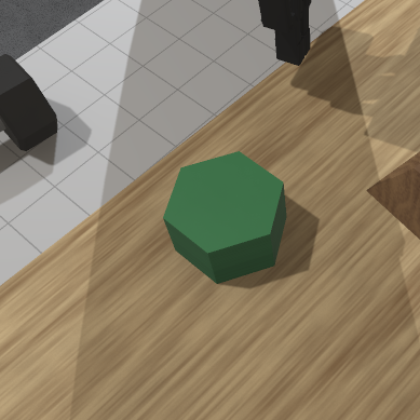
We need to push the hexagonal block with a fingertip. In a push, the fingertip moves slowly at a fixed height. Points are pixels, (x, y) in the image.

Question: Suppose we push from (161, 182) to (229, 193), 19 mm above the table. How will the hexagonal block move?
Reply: It slides, and turns clockwise by about 25° (seen from above).
